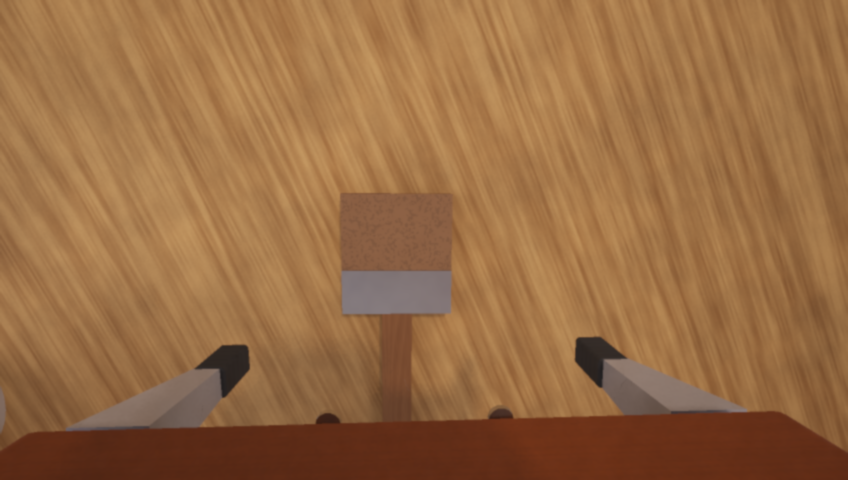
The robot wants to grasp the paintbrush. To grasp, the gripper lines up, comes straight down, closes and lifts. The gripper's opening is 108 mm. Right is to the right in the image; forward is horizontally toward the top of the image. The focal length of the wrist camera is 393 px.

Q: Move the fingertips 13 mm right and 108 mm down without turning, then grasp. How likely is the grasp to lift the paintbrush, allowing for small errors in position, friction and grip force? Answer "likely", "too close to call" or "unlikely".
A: too close to call
